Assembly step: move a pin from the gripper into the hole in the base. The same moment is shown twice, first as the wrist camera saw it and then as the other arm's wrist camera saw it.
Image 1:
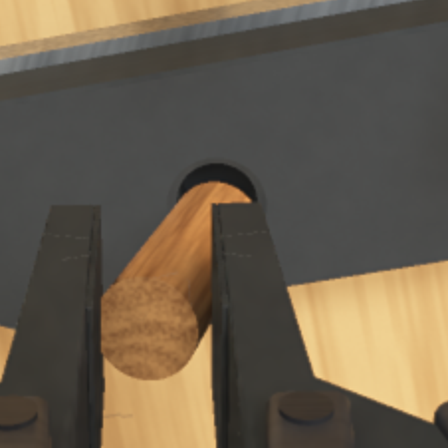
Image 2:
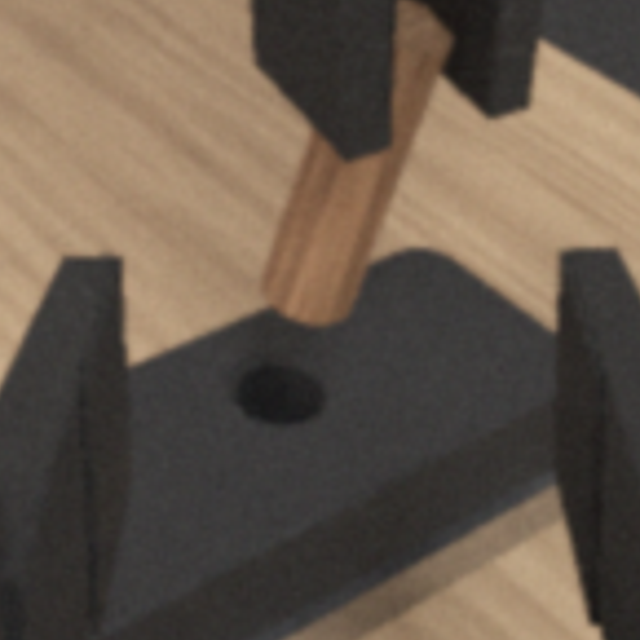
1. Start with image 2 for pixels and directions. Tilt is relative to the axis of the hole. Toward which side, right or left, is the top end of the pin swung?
right
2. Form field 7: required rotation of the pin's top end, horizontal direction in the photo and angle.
Left, 12°
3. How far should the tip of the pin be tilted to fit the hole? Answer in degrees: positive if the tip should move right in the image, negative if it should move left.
+12°
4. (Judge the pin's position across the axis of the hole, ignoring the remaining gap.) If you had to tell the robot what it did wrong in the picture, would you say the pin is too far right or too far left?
I'd say it's too far right.
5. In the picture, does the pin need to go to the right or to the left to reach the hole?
It needs to go to the left.
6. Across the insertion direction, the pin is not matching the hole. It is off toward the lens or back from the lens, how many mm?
Toward the lens, 4.8 mm.
